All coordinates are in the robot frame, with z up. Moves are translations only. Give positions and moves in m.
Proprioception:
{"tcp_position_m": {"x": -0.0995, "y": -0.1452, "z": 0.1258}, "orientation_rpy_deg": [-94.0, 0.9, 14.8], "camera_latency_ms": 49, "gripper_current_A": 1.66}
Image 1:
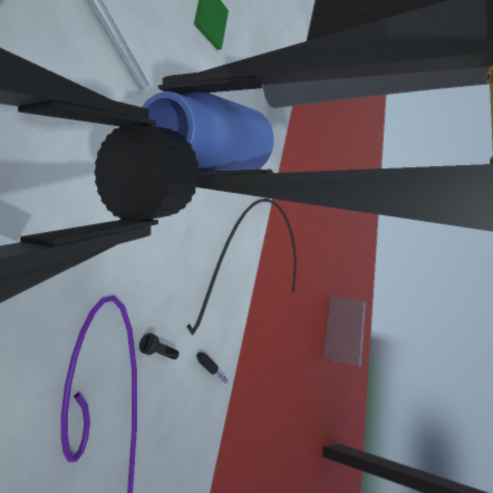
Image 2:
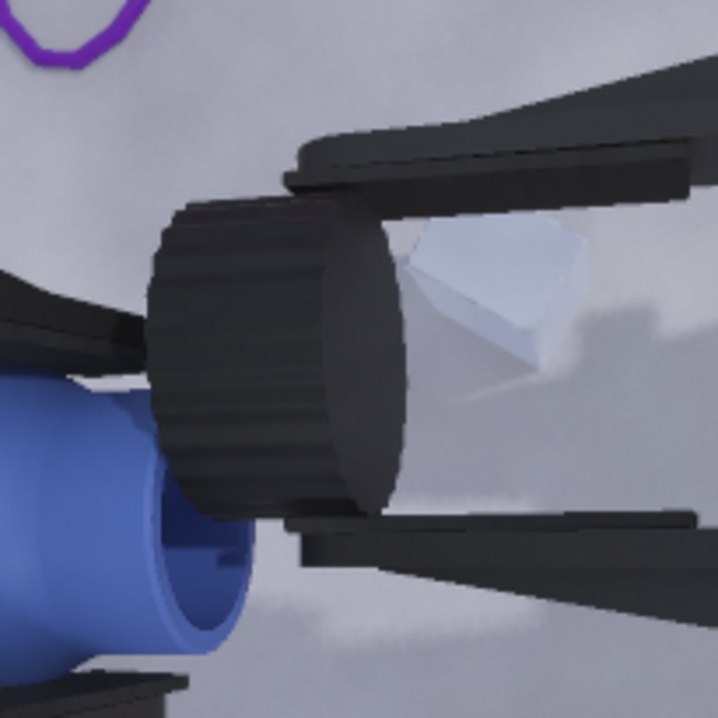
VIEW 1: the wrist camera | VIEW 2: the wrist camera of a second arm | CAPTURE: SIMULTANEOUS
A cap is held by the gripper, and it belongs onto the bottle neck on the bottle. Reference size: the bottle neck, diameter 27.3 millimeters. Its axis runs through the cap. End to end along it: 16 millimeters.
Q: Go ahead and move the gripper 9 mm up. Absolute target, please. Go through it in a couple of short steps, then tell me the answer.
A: Now at {"x": -0.0995, "y": -0.1452, "z": 0.1258}
Move by {"x": 0.0000, "y": 0.0000, "z": 0.0090}
x: -0.0995 + 0.0000 = -0.0995
y: -0.1452 + 0.0000 = -0.1452
z: 0.1258 + 0.0090 = 0.1348
Final answer: {"x": -0.0995, "y": -0.1452, "z": 0.1348}

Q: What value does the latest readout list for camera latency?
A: 49 ms
